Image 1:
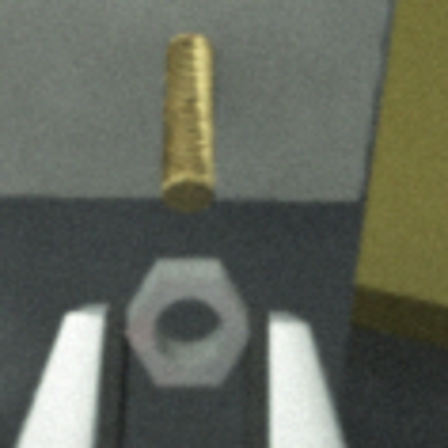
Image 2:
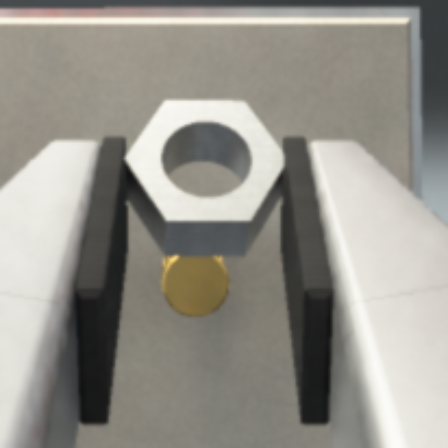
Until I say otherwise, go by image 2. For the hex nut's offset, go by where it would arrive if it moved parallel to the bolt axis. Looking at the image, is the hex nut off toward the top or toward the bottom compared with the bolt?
It's off toward the top of the image.
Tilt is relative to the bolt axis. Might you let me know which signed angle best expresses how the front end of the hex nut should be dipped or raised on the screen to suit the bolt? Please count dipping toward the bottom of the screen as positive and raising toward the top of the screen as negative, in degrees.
-33°
